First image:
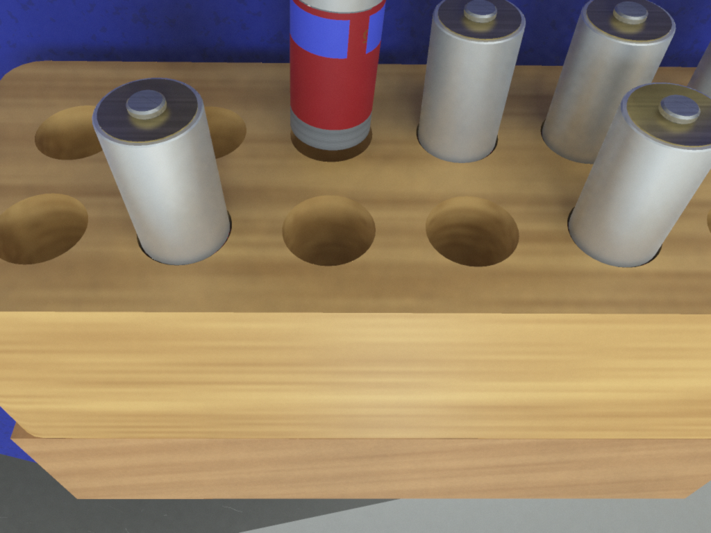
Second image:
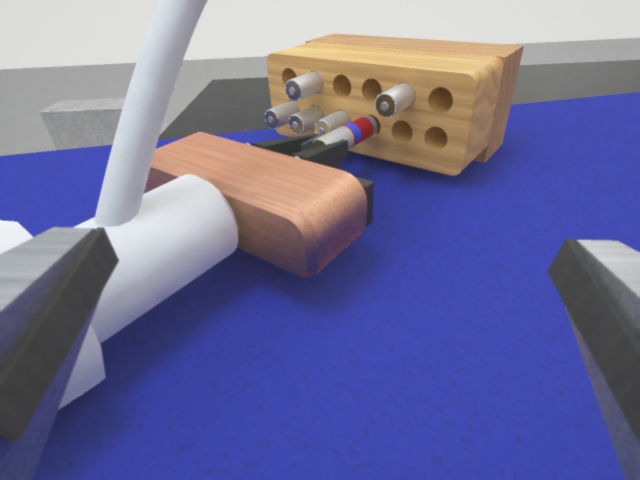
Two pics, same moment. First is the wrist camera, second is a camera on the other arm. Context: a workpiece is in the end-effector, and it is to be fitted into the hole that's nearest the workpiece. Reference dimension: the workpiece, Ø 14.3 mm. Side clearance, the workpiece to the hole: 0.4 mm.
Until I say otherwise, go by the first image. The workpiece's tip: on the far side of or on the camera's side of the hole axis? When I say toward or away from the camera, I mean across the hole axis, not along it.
camera's side

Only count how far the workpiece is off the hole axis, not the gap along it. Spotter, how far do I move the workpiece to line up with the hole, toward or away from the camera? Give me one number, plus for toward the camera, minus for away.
-1.3 mm

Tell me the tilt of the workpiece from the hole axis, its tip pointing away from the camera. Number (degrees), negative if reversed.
-0.2
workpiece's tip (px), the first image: (330, 124)
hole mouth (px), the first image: (331, 133)
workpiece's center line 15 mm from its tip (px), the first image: (334, 50)
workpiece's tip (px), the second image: (368, 125)
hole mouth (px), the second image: (370, 125)
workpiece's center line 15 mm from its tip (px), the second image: (355, 132)
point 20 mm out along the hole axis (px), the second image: (354, 135)
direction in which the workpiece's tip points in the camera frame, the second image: [0.65, -0.47, 0.60]
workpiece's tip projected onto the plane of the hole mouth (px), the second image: (371, 124)
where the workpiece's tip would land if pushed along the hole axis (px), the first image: (330, 138)
